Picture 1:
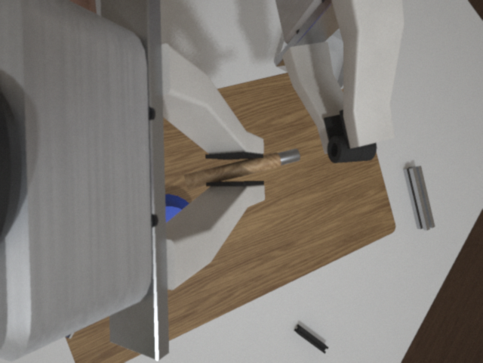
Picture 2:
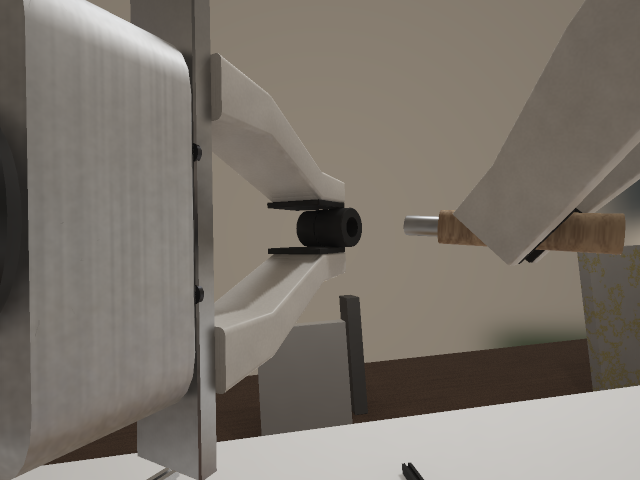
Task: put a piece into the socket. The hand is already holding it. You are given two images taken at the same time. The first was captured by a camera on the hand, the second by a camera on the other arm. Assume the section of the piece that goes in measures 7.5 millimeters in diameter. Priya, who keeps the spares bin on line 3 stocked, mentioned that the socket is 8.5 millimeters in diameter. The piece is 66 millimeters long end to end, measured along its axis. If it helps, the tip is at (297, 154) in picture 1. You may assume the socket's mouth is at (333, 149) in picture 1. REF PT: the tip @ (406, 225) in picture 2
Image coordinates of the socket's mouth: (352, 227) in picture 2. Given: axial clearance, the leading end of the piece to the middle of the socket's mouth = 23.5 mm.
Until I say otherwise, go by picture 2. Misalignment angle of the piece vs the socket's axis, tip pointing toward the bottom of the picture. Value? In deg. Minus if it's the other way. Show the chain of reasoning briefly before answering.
Tip at (406, 225)
50 mm back along its center line: (561, 231)
If it were straight, that would be at (560, 219)
The difference has a component of 12.7 px toward the bottom of the picture
At about 3.25 px/mm, that's 12.7 / 3.25 = 3.9 mm
Its tail end leans asin(3.9 / 50) = 4° that way, so its tip points toward the top of the picture
Final answer: -4
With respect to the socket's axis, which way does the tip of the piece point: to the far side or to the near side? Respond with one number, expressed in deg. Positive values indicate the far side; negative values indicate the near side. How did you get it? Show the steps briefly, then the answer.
If it were straight, the piece would be seen about 64° from end-on
It's seen about 73° from end-on
Its tail end leans 73 - 64 = 9° to the far side, so its tip points to the near side
Final answer: -9
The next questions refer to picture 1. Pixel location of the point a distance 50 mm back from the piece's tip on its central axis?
(213, 175)
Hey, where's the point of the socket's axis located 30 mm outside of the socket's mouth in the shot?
(286, 152)
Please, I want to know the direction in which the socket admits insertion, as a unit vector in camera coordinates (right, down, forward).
[0.97, -0.08, 0.24]
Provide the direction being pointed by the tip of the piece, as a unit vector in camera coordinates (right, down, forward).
[0.96, -0.24, 0.16]
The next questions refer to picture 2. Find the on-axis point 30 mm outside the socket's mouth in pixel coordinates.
(421, 224)
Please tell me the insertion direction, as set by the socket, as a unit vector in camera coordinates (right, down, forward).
[-0.79, 0.02, 0.61]
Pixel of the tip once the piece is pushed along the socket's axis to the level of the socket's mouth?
(354, 227)
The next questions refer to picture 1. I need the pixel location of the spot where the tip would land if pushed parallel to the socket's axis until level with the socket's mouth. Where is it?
(333, 152)
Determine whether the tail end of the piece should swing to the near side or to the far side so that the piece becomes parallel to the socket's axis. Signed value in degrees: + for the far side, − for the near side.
-3
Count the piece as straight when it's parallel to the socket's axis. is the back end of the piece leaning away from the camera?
yes
